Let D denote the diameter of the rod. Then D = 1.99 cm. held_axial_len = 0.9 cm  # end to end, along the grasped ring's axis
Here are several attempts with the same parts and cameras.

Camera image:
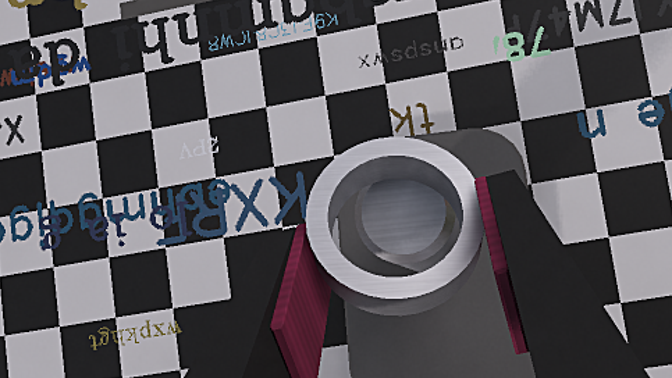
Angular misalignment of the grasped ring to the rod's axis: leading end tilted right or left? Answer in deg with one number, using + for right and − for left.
-8
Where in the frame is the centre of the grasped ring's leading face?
[396, 235]
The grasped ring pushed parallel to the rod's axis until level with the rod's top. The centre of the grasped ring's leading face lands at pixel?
[401, 238]
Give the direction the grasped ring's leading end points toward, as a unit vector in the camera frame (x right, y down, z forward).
[0.02, 0.42, 0.91]
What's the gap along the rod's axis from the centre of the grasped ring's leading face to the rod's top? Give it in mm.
Hard to tell from nearly end-on: about 0 to 12 mm. A look from the side would help.

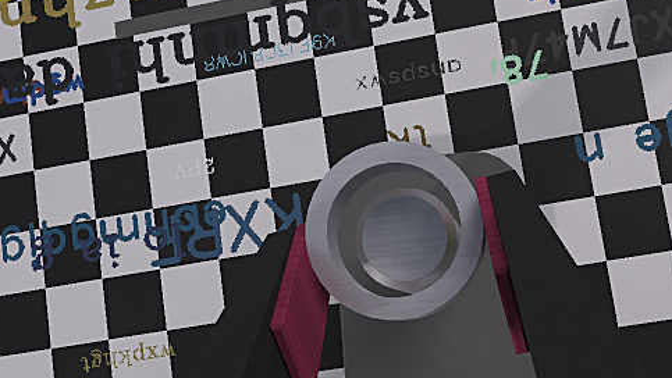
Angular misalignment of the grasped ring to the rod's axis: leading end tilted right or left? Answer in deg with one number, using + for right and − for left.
0
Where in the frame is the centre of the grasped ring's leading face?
[400, 234]
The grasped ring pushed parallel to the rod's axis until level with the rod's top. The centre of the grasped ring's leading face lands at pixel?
[404, 237]
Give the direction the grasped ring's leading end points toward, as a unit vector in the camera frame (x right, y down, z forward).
[0.14, 0.11, 0.98]
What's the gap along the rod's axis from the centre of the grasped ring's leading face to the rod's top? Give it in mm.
Hard to tell from nearly end-on: about 0 to 11 mm. A look from the side would help.

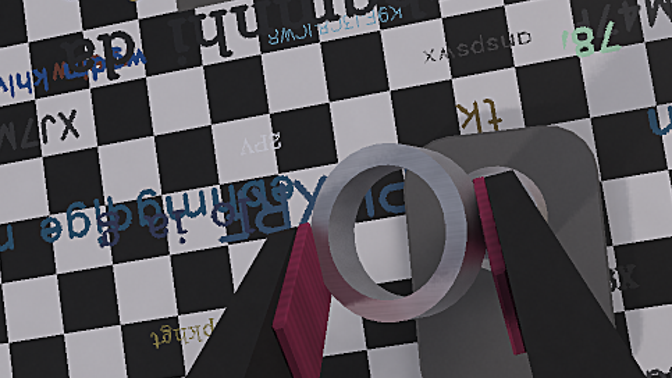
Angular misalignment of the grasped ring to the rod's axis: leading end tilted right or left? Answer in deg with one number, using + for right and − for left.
20
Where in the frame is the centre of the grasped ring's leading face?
[409, 232]
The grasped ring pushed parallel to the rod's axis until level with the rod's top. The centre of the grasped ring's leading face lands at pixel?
[414, 234]
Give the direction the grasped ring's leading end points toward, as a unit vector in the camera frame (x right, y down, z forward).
[0.48, 0.00, 0.88]
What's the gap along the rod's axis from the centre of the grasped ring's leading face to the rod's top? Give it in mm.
Hard to tell from nearly end-on: about 0 to 13 mm. A look from the side would help.

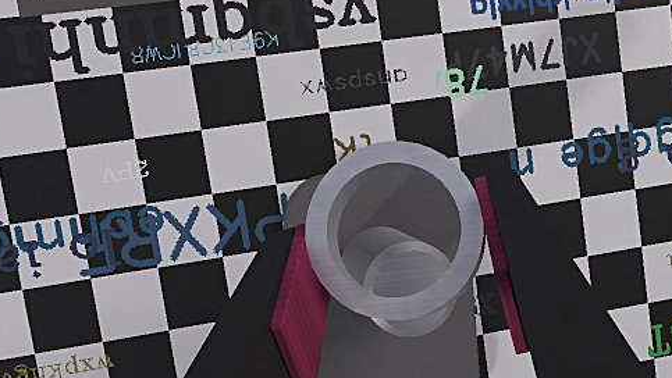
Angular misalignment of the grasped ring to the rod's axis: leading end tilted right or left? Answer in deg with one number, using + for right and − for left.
19
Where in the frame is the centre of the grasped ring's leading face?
[400, 234]
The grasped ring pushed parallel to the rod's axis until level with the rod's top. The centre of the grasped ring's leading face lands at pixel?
[387, 228]
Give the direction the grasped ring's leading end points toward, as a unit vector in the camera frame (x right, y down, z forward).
[0.14, 0.11, 0.98]
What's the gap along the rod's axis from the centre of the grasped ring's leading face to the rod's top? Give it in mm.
Hard to tell from nearly end-on: about 1 to 20 mm. A look from the side would help.

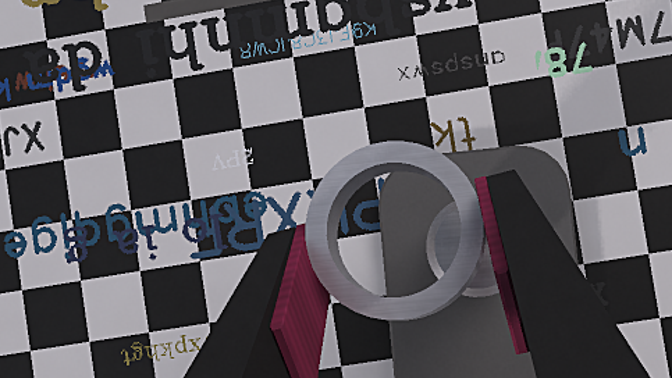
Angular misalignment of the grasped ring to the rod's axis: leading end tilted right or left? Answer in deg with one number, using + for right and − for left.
4
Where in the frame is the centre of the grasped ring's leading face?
[400, 234]
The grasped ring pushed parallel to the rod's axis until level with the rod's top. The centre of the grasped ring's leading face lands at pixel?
[403, 236]
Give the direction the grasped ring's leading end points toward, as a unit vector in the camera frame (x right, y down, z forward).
[0.14, 0.11, 0.98]
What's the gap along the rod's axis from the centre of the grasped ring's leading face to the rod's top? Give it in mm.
Hard to tell from nearly end-on: about 0 to 14 mm. A look from the side would help.
